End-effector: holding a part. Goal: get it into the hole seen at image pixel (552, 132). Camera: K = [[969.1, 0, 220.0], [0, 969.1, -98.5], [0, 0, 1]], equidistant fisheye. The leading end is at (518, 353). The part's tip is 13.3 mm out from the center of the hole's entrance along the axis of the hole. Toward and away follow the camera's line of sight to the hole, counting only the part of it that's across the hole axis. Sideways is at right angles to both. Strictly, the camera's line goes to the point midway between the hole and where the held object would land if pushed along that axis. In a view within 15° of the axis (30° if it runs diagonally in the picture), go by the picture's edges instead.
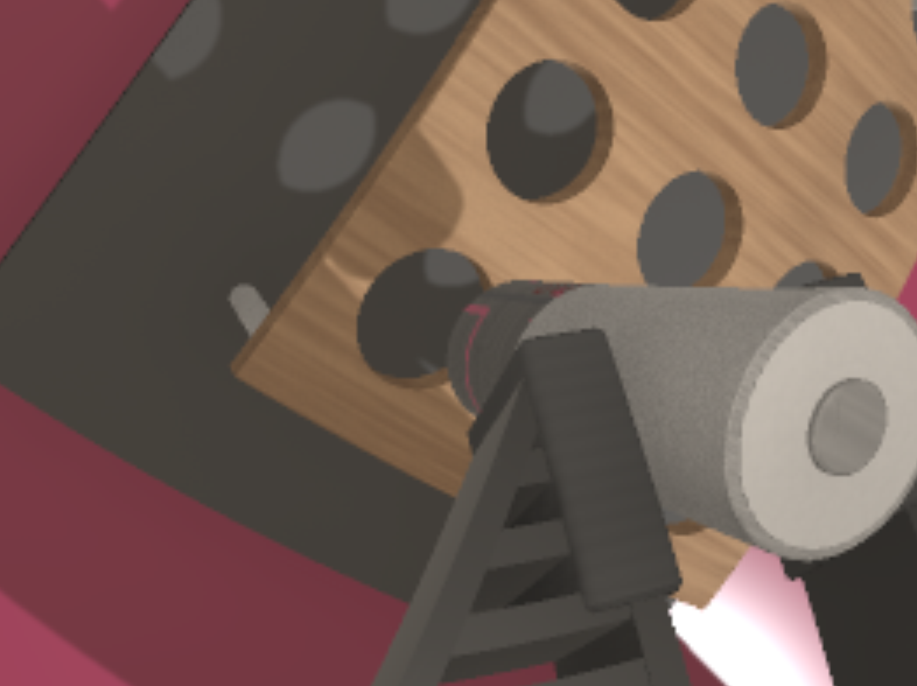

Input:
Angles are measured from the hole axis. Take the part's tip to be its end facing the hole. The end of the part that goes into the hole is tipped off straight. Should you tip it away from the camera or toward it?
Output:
toward
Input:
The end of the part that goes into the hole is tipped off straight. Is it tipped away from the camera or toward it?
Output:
away
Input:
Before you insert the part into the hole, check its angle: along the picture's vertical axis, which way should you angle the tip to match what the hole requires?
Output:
Up
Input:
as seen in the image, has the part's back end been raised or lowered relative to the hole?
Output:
it's been raised.
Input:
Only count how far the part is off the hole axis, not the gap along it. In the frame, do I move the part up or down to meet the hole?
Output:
up
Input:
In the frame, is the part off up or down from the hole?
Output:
down
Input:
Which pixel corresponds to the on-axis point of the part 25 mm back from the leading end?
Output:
(594, 373)
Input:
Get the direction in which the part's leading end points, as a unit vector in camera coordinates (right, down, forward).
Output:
[-0.06, 0.34, 0.94]
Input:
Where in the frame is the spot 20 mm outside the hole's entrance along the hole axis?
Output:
(621, 145)
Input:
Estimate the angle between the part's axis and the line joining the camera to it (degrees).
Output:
21.7
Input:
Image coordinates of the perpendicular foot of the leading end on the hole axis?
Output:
(596, 140)
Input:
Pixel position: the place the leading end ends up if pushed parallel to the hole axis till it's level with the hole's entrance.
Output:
(480, 327)
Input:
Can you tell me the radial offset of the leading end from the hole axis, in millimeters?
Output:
31.3
